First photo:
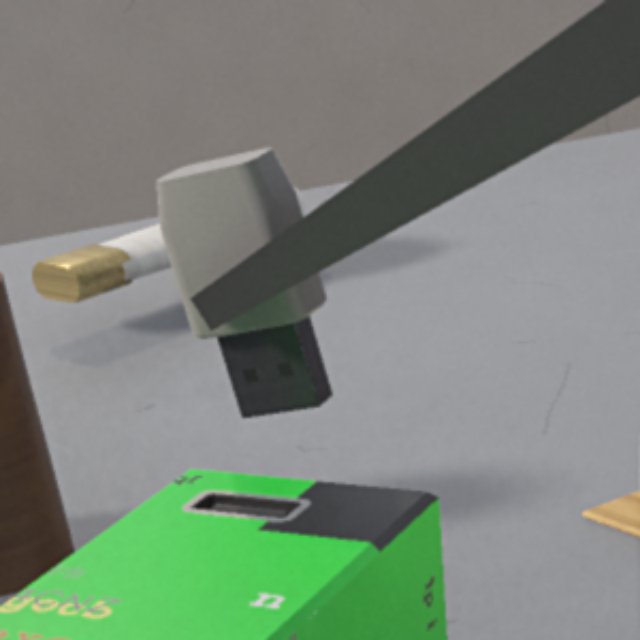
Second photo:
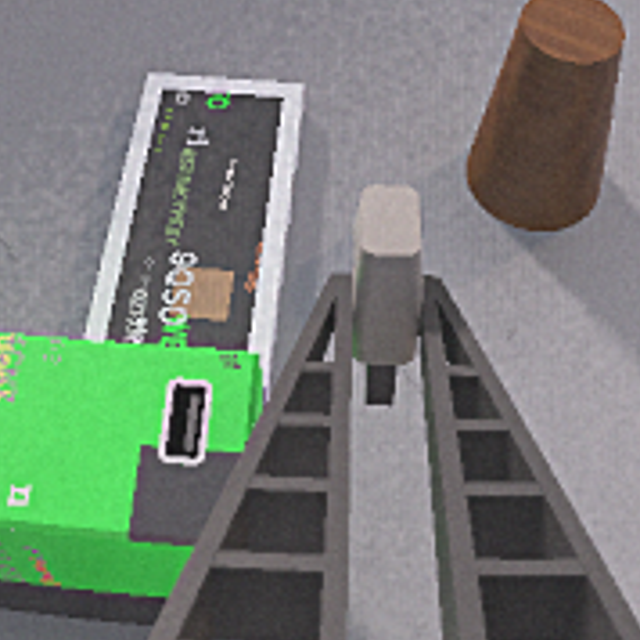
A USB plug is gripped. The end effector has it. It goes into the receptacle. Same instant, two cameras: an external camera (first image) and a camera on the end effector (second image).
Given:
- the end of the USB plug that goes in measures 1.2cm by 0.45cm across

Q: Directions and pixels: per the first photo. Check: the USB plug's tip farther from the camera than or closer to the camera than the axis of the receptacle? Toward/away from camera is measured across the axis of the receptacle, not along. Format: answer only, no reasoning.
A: farther
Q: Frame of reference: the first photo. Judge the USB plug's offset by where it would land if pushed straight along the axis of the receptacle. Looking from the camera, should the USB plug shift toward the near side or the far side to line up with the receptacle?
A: Near side
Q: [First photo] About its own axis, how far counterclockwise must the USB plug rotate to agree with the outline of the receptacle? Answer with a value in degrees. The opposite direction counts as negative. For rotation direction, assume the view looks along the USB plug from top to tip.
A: -1
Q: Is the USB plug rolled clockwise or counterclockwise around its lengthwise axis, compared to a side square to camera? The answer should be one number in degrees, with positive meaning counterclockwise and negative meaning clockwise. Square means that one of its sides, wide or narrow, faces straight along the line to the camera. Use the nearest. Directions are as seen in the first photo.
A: -31
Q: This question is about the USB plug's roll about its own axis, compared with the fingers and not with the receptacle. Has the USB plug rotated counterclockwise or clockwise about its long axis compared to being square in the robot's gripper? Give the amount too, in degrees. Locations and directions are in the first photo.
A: 0°
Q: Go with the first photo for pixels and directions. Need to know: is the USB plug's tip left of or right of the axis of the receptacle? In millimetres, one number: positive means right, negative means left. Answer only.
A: 6.3
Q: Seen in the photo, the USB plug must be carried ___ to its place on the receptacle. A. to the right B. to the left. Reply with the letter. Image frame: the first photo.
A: B
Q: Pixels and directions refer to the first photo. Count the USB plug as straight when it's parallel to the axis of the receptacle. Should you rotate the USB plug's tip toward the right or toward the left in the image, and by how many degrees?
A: Toward the left, 11°
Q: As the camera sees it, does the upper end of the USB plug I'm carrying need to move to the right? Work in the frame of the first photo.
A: Yes
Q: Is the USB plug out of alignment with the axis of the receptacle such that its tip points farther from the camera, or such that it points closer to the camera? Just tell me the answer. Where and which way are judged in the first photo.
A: closer
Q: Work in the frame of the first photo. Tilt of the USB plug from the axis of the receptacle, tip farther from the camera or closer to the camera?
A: closer
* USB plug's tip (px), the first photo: [287, 407]
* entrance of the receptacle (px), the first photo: [246, 505]
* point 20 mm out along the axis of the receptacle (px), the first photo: [229, 343]
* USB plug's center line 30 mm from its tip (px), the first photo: [220, 185]
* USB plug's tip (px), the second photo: [379, 377]
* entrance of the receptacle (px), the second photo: [185, 420]
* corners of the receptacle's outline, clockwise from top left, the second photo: [174, 383], [206, 386], [198, 459], [164, 456]
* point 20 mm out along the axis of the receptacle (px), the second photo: [174, 356]
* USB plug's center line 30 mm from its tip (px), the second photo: [389, 233]
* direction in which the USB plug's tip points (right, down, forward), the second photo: [-0.01, 0.77, 0.64]
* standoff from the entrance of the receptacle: 1.4 mm
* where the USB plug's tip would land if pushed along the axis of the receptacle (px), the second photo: [378, 381]
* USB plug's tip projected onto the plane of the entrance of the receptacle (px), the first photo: [288, 417]
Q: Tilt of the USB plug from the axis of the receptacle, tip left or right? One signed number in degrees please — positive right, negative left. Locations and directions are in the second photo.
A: 1
